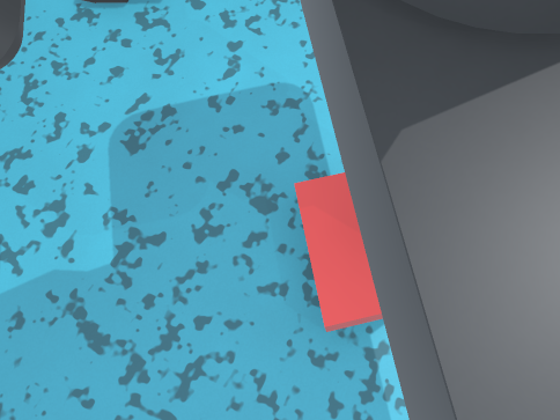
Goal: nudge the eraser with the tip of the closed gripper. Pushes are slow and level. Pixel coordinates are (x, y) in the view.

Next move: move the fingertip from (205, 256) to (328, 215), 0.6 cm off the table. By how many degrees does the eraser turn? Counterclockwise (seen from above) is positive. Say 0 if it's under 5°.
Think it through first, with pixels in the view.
In the view, it goes mostly right.
The center of mass is at (338, 249).
The push's line passes above the center of mass.
Pushing right, above the center of mass, turns it clockwise.
Answer: -38
